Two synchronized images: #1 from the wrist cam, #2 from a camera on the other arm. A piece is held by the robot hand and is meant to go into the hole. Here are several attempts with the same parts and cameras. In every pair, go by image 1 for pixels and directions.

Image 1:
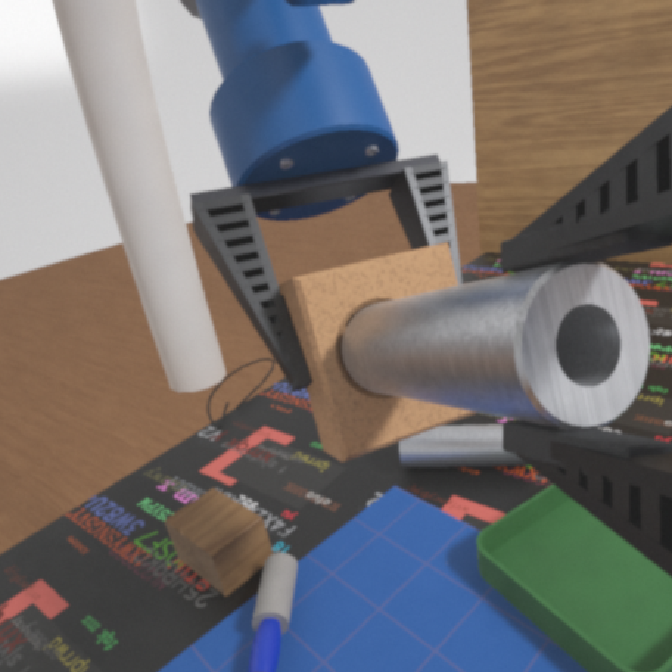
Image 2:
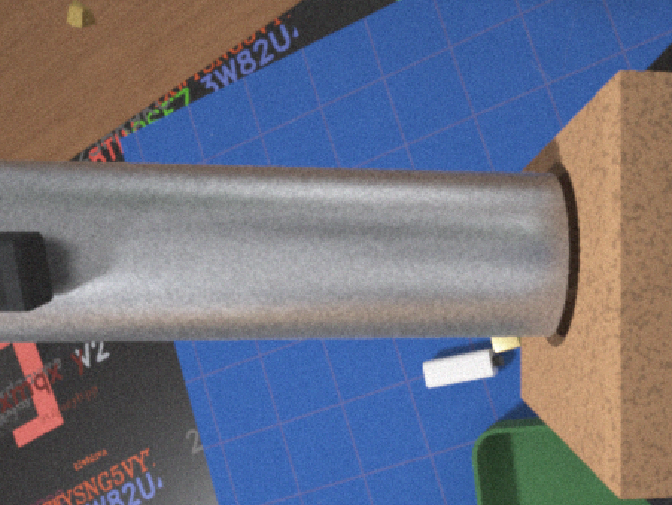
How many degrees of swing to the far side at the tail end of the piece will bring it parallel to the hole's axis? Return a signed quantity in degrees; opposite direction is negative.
0
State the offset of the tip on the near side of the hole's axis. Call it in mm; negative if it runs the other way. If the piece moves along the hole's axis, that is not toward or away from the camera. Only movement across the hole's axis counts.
0.0
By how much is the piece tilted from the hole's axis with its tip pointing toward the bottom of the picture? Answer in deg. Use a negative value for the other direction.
0
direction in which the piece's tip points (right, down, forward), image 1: [-0.38, 0.00, 0.93]

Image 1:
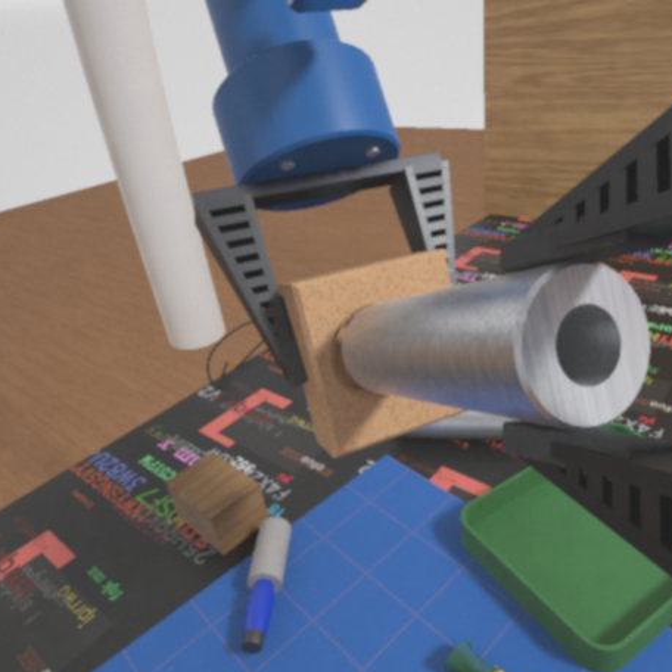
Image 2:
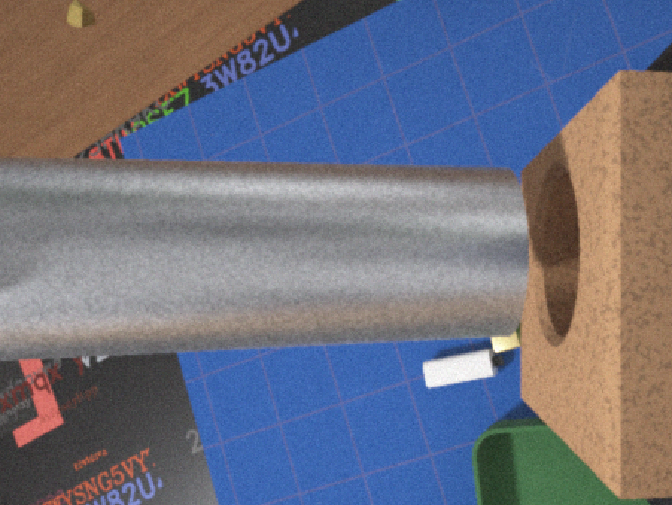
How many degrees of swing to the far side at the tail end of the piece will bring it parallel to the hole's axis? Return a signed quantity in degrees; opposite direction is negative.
2
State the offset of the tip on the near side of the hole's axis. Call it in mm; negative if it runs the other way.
1.6
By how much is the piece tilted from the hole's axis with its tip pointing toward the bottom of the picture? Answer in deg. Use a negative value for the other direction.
6
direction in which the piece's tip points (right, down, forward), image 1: [-0.38, 0.00, 0.93]

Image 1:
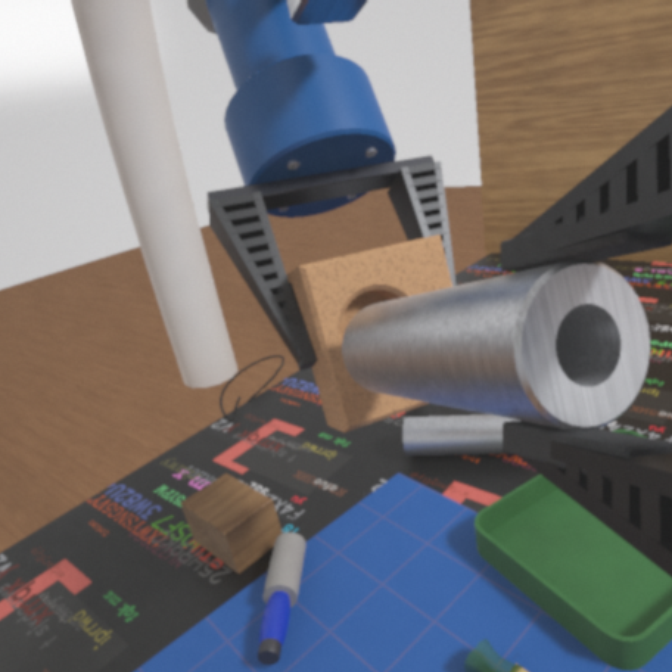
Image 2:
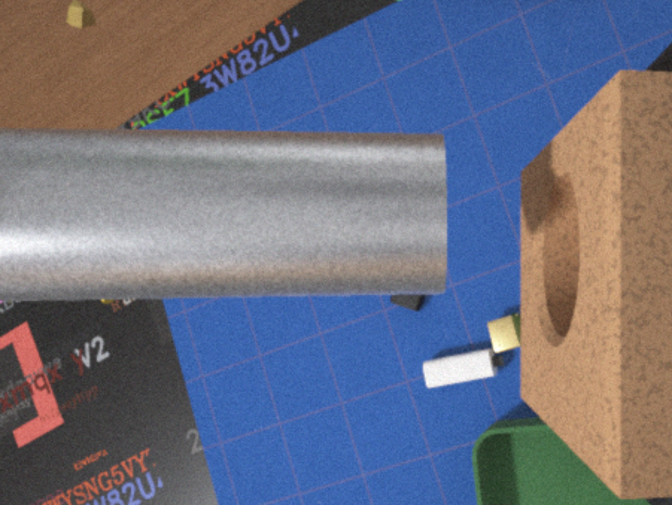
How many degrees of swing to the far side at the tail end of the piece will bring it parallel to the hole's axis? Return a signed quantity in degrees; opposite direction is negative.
-1
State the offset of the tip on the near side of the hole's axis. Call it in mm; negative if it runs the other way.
7.1
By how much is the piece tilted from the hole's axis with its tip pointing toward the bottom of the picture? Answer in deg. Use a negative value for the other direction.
-1
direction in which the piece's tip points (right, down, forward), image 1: [-0.38, 0.00, 0.93]
